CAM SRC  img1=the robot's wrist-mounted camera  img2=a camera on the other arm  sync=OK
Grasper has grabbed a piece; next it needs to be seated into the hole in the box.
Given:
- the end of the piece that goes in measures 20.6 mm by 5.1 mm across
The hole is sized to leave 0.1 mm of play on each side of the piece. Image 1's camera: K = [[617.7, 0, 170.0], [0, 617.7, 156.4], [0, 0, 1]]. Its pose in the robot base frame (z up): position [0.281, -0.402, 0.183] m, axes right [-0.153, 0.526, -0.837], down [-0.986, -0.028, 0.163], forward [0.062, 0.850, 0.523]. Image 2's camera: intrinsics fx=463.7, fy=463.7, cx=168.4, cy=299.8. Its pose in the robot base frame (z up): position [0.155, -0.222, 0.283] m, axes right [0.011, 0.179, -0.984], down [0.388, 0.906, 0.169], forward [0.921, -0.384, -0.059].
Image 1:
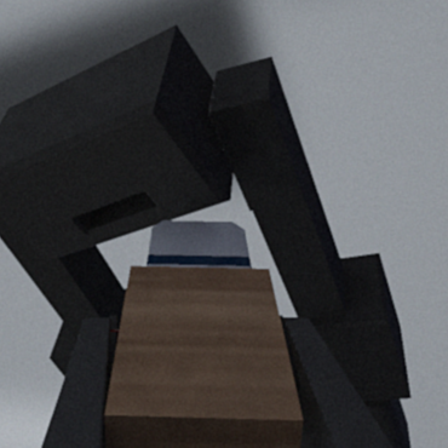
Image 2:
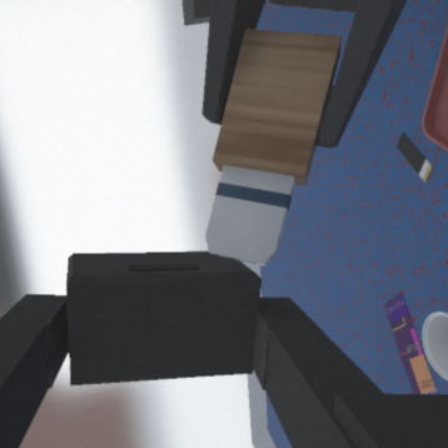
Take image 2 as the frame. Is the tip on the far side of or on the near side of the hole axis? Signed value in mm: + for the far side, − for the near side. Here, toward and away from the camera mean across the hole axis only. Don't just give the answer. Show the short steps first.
Image 2: tip at (237,259), hole at (167,267)
Image 1: tip at (197,229), hole at (114,214)
Let g be the gap along the axis, d the offset away from image 2's camera, and s the offset to the right in image 2
s ≈ 20.2 mm
In image 2 it looks 3.0 mm out along the axis: 0.97 g + 0.26 d - 0.02 s = 3.0
In image 1 it looks -1.8 mm out along the axis: 0.74 g - 0.57 d - 0.35 s = -1.8
Solving: g = 4.4 mm, d = -3.5 mm
So: -3.5
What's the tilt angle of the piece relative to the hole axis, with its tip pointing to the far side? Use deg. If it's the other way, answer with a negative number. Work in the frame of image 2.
-18
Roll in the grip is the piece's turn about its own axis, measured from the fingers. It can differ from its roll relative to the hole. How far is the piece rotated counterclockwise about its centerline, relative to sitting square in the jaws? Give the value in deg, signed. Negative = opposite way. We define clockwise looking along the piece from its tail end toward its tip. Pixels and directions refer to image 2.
2
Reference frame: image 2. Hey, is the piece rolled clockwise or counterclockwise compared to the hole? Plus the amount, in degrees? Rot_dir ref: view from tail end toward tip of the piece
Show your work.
Across its tip, its midline runs from (210,253) to (265,265)
Matched to the hole, that would run from (210,251) to (262,266)
So it's rolled about 31° clockwise
So: 31° clockwise
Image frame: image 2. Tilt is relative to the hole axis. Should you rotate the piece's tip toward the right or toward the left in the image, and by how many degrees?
Toward the right, 11°
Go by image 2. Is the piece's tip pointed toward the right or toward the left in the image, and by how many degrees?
Toward the left, 11°
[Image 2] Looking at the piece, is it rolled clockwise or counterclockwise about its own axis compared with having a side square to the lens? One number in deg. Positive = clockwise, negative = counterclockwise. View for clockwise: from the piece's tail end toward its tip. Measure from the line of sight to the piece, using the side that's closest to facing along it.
11
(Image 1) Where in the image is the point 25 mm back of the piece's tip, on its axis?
(199,290)
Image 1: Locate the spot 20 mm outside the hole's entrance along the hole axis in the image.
(95,281)
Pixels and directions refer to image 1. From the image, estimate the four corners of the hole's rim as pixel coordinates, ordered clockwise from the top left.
(74,219), (144,193), (157,209), (87,233)
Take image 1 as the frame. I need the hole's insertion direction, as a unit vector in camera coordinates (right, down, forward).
[0.14, -0.65, 0.75]
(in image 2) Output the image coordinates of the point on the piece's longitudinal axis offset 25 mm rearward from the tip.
(259,173)
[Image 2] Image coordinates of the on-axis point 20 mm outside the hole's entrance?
(168,199)
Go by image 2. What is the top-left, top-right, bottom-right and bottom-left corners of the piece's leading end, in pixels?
(208,252), (264,264), (266,266), (211,254)
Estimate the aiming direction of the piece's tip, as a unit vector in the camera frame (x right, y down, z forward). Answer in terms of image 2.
[-0.25, 0.97, 0.04]
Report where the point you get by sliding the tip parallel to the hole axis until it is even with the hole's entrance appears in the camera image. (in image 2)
(236,274)
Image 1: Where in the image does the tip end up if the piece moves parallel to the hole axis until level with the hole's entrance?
(199,215)
